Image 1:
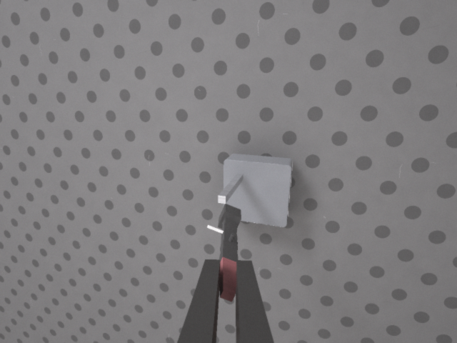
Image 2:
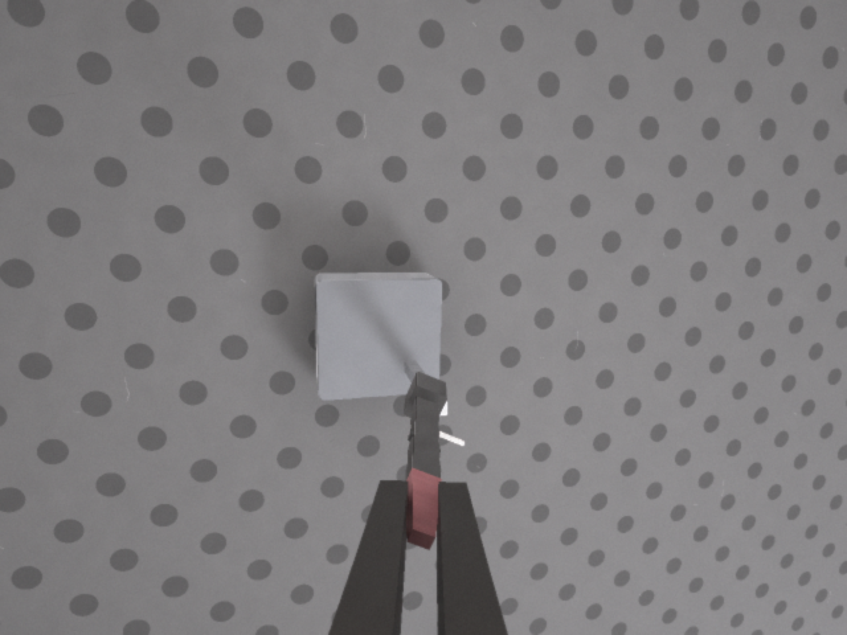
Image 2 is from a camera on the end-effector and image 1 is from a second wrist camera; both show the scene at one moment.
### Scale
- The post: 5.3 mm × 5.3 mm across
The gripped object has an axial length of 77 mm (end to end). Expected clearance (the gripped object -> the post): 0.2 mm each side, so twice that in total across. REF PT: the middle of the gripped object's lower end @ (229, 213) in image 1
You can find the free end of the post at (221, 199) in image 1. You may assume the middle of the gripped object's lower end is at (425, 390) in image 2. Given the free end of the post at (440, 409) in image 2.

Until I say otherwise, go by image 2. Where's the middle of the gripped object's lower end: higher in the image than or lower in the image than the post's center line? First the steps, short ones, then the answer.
Leading end at (425, 390), post at (440, 409)
Gap along the axis ≈ 2.1 mm
Pushed straight on, it lands at (424, 388)
Its miss has a component of 22.4 px toward the top of the picture
Scale that way ≈ 2.56 px/mm
Offset = 22.4 / 2.56 = 8.8 mm
=> higher
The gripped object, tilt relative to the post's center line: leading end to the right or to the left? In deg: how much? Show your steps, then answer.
Leading end at (425, 390)
50 mm back along its center line: (423, 467)
If it were straight, that would be at (473, 457)
The difference has a component of 48.1 px to the left
At about 3.69 px/mm, that's 48.1 / 3.69 = 13.0 mm
Its tail end leans asin(13.0 / 50) = 15° that way, so its leading end points to the right
=> right, 15°
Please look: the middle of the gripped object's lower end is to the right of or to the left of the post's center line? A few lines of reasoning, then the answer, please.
Leading end at (425, 390), post at (440, 409)
Gap along the axis ≈ 2.1 mm
Pushed straight on, it lands at (424, 388)
Its miss has a component of 16.1 px to the left
Scale that way ≈ 2.63 px/mm
Offset = 16.1 / 2.63 = 6.1 mm
=> left
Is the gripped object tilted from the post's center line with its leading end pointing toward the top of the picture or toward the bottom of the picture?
up
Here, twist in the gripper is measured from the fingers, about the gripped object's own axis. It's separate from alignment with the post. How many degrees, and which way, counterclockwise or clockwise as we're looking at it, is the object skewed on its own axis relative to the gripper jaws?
21 degrees clockwise
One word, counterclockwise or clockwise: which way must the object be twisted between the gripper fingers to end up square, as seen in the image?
counterclockwise
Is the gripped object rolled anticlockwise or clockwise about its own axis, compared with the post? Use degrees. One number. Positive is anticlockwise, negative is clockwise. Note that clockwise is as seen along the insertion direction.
-21
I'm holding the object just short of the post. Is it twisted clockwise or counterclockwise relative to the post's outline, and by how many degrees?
Clockwise, 21 degrees.
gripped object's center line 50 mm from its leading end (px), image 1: (228, 256)
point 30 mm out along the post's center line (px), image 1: (206, 219)
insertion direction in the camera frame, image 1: [0.27, -0.25, 0.93]
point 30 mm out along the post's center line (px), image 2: (466, 446)
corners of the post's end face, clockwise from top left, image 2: (433, 402), (447, 401), (446, 415), (433, 416)
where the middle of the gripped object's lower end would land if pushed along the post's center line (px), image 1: (230, 212)
